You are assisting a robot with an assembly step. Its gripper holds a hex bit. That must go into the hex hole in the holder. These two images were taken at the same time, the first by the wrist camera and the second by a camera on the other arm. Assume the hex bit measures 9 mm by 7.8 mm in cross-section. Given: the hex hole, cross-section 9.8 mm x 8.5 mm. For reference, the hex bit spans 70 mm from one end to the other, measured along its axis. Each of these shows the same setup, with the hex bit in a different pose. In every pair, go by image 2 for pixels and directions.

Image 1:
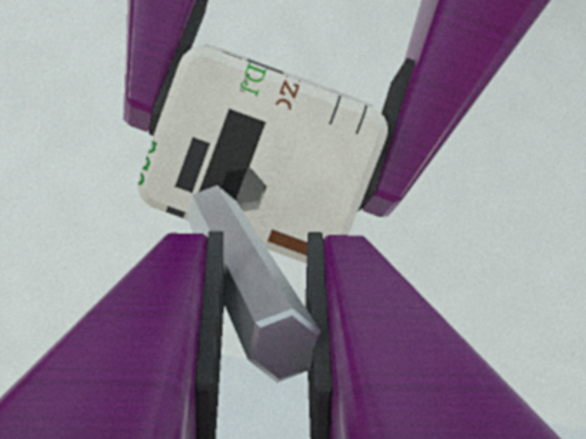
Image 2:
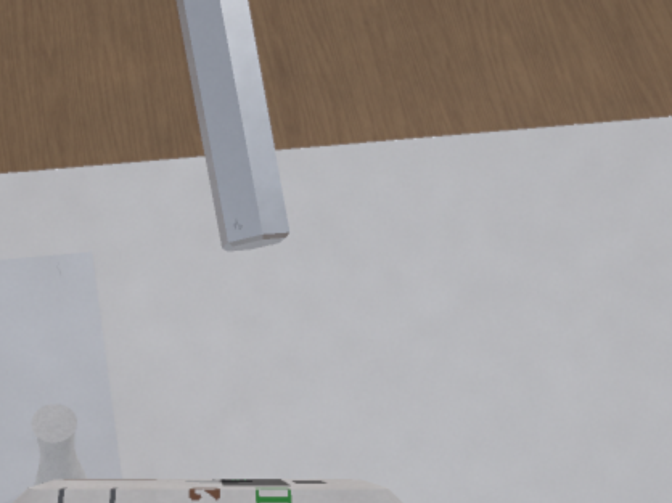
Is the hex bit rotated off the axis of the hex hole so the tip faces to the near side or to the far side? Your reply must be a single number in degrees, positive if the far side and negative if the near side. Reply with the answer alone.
1
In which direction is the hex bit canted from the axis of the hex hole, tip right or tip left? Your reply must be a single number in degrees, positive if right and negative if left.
11
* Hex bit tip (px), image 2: (256, 244)

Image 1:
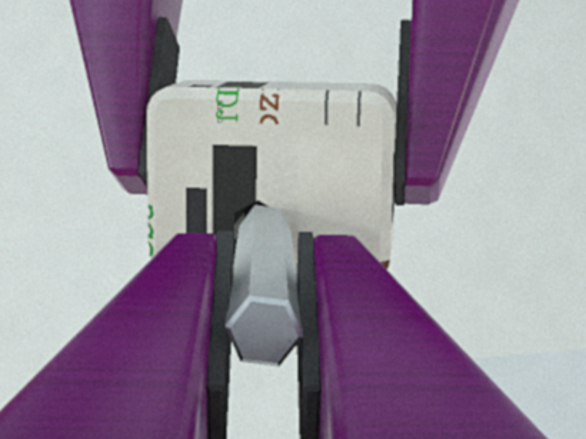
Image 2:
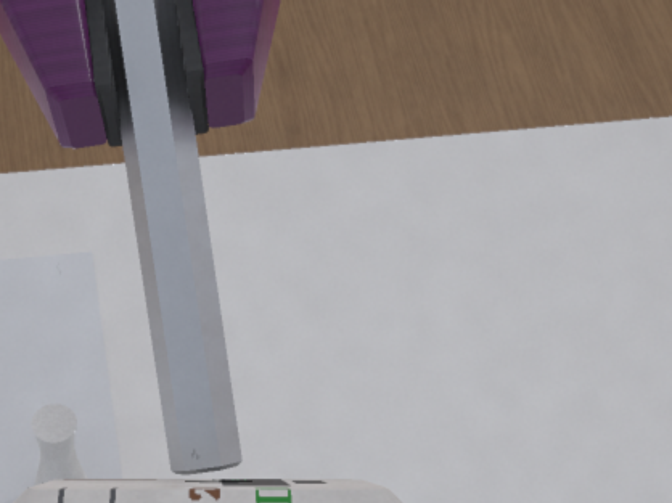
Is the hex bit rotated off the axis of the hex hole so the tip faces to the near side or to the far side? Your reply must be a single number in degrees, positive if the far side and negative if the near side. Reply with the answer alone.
3
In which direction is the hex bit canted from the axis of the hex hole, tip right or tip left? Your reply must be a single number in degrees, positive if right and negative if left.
8
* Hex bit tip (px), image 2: (207, 470)
